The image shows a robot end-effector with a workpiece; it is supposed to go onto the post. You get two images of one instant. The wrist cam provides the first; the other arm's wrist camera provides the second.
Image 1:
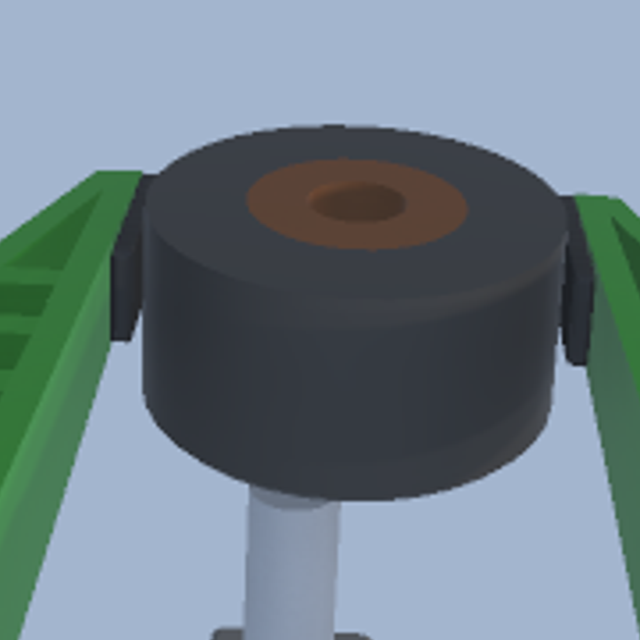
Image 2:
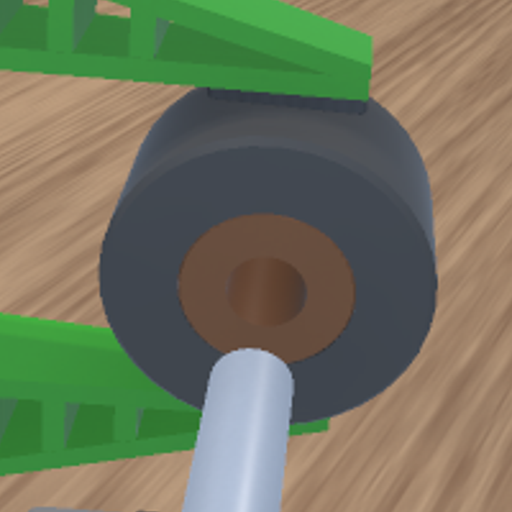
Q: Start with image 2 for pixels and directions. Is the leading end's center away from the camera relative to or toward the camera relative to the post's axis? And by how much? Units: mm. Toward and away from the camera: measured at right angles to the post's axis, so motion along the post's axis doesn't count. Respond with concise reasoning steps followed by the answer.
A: Image 2: leading end at [266, 292], post at [251, 383]
Image 1: leading end at [347, 387], post at [295, 483]
Let g be the gap along the axis, d the offset away from image 2's camera, and s the offset to the right in image 2
s ≈ 0.0 mm
In image 2 it looks 9.7 mm out along the axis: 0.62 g - 0.78 d = 9.7
In image 1 it looks 8.5 mm out along the axis: 0.84 g - 0.01 d + 0.55 s = 8.5
Solving: g = 10.1 mm, d = -4.4 mm
Final answer: Toward, 4.4 mm

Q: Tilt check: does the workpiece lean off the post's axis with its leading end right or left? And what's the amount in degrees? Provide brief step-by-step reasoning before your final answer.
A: Leading end at [266, 292]
10 mm back along its center line: [274, 243]
If it were straight, that would be at [274, 243]
The difference has a component of 0.0 px left
At about 8.5 px/mm, that's 0.0 / 8.5 = 0.0 mm
Its tail end leans asin(0.0 / 10) = 0° that way
Final answer: 0 degrees
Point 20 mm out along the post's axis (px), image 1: [304, 288]
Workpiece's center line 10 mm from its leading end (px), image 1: [352, 288]
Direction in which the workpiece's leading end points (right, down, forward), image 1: [-0.05, 0.97, 0.24]
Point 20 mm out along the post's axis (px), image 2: [268, 275]
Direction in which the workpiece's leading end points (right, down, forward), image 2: [-0.05, 0.36, -0.93]
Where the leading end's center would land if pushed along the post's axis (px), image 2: [257, 348]
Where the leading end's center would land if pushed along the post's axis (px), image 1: [342, 484]
